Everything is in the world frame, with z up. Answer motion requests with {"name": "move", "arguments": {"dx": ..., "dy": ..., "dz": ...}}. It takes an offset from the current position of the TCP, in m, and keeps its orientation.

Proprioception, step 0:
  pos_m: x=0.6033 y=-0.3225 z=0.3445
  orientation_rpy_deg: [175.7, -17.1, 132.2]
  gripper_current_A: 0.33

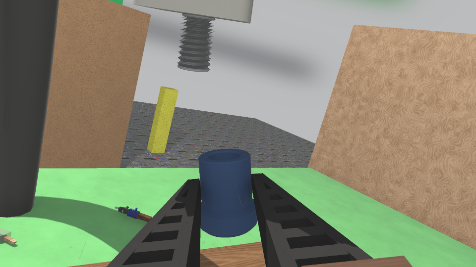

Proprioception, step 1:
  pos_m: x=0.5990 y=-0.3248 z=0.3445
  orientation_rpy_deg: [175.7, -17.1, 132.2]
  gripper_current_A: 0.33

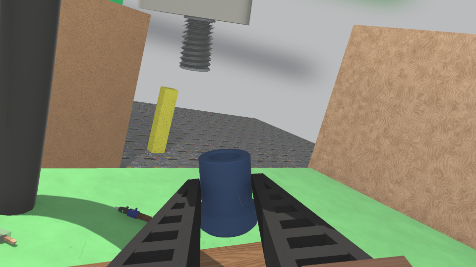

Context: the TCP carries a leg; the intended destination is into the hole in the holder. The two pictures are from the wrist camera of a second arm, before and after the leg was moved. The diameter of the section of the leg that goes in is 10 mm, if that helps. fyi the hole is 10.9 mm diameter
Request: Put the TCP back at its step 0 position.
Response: {"name": "move", "arguments": {"dx": 0.0043, "dy": 0.0023, "dz": 0.0000}}
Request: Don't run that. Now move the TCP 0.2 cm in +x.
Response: {"name": "move", "arguments": {"dx": 0.0020, "dy": 0.0000, "dz": 0.0000}}
